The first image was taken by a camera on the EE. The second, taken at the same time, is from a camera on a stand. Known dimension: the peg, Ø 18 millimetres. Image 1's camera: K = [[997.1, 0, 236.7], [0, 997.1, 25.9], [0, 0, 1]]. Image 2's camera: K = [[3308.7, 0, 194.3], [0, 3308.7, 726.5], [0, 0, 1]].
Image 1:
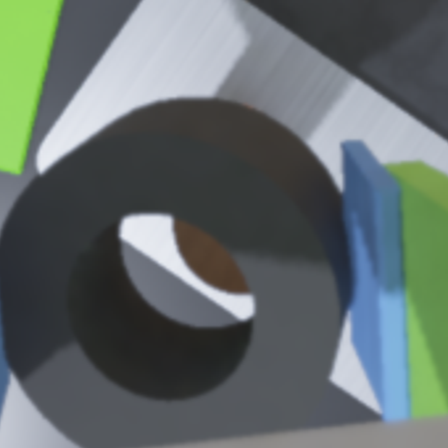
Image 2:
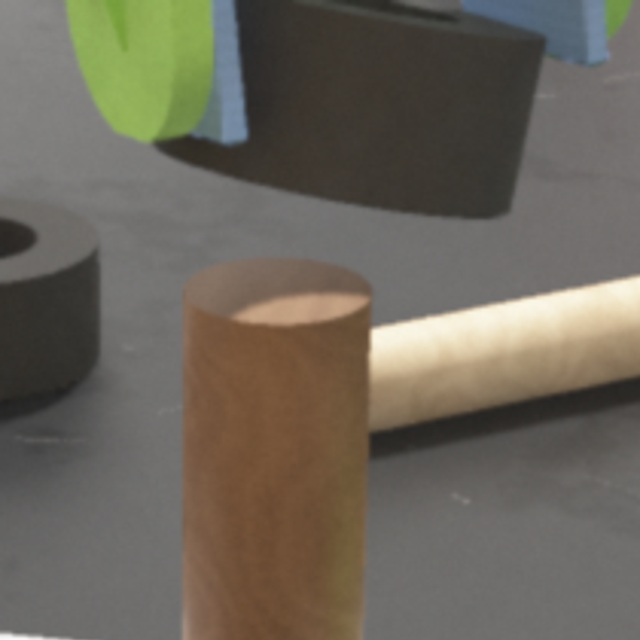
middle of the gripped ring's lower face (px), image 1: [201, 248]
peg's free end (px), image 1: [245, 223]
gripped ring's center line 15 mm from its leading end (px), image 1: [162, 303]
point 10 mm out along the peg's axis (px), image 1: [248, 244]
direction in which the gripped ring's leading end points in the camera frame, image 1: [0.21, -0.14, 0.97]
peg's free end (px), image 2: [278, 289]
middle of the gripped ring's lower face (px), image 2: [330, 177]
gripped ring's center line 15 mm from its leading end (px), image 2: [361, 18]
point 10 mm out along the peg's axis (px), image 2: [279, 189]
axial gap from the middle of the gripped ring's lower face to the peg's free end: 10.4 mm
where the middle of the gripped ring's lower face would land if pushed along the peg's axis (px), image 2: [327, 281]
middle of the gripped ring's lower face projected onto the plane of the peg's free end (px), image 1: [201, 226]
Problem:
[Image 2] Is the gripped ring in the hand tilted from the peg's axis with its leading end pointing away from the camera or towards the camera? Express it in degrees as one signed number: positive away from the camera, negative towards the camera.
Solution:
-12
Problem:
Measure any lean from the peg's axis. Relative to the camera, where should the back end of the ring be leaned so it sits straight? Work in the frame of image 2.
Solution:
Toward the camera
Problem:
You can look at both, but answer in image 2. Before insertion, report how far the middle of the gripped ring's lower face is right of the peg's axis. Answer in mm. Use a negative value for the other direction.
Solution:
4.7
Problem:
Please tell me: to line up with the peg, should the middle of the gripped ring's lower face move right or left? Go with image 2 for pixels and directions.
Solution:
left
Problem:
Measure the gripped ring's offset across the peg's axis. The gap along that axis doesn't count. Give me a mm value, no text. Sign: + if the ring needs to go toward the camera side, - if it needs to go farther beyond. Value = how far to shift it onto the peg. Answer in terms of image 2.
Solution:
2.5
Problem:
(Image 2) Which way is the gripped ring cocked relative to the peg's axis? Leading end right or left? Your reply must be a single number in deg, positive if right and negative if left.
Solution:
-10
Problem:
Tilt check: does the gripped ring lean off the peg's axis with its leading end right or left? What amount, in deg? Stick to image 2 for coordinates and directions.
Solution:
left, 10°
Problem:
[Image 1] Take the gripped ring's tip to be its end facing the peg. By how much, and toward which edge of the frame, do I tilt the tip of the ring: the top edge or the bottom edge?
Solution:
6° toward the bottom edge
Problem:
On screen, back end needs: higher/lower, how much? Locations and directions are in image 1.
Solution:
Higher, 6°
